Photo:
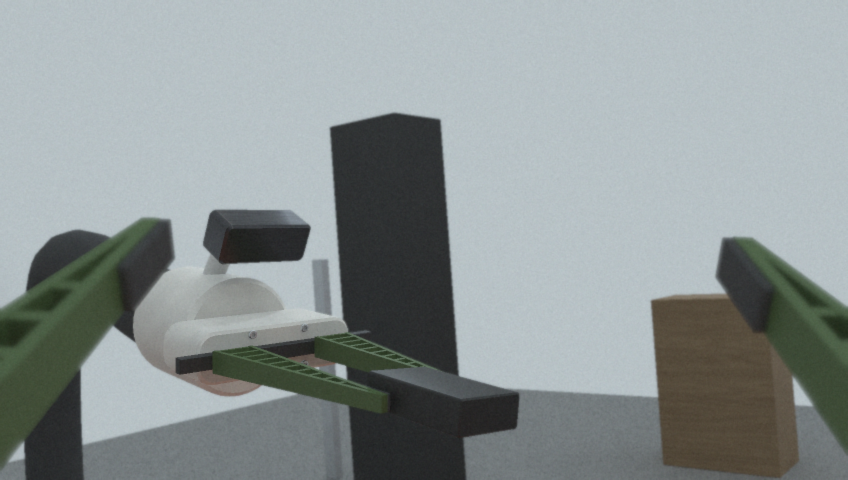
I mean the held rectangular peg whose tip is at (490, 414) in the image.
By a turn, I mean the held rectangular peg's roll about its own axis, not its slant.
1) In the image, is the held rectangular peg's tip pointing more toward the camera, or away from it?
toward
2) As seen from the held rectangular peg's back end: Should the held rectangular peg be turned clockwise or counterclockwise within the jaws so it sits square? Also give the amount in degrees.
5° clockwise
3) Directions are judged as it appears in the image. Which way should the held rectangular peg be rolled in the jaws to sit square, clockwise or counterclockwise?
counterclockwise
